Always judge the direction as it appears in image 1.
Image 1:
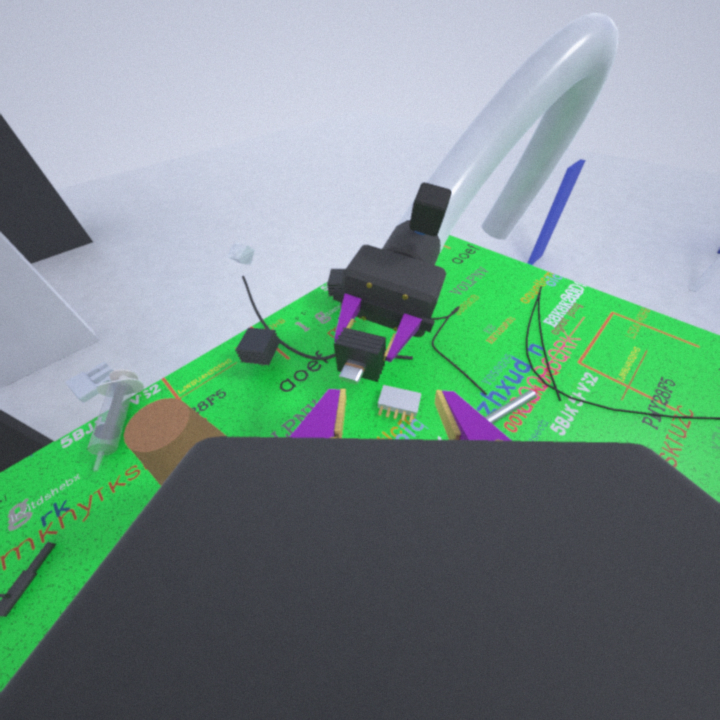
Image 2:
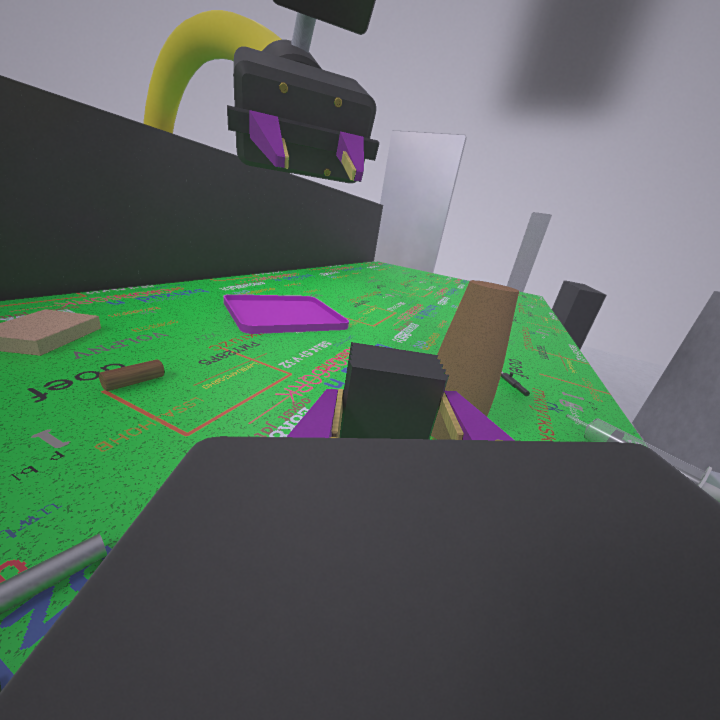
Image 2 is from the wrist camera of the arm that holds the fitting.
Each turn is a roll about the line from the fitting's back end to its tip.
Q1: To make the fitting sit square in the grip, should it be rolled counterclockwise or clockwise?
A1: Clockwise
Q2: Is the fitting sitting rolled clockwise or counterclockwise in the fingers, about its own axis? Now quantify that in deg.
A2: 8° counterclockwise
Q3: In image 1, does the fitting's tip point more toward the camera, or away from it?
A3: Toward
